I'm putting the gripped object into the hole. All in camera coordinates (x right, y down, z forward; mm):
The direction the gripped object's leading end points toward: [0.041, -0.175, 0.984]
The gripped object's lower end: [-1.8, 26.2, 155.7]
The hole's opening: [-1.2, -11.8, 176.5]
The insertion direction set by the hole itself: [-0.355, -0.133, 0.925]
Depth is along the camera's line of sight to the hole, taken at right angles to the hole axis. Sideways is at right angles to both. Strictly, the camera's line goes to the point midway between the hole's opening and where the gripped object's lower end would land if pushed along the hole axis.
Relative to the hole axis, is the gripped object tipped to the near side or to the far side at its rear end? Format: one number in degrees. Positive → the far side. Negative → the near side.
-20

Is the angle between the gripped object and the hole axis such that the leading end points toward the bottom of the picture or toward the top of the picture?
up

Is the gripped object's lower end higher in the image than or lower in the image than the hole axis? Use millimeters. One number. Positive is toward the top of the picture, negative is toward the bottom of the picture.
-35.1
